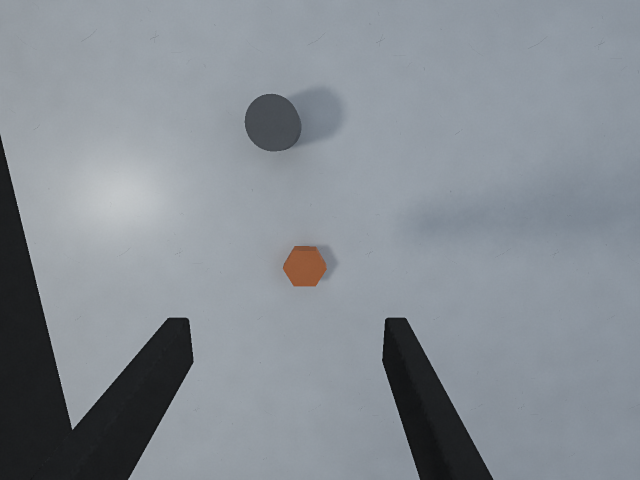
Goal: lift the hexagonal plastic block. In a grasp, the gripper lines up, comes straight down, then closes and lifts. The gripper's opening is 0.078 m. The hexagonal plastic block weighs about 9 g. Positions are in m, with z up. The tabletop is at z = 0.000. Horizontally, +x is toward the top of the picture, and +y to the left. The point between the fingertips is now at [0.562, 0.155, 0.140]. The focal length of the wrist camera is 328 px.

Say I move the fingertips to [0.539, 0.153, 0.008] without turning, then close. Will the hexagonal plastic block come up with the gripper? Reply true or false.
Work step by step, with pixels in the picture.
Open fingertips: [255, 273] and [351, 273]
Their height above the table: 0.008 m
Way in: clear.
The fingers overlap it by 0.005 m from their tips.
Width at the pads: 0.034 m
Once gripped, the pads press on it head-on.
Weight: about 9 g
Center of mass: [304, 266], 0.005 m horizontally from the middle of where it's gripped
The pads can hold that.
Answer: true

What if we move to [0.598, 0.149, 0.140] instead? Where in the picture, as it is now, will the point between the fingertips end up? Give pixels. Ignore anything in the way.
[302, 256]

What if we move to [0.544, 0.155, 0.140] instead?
[289, 377]
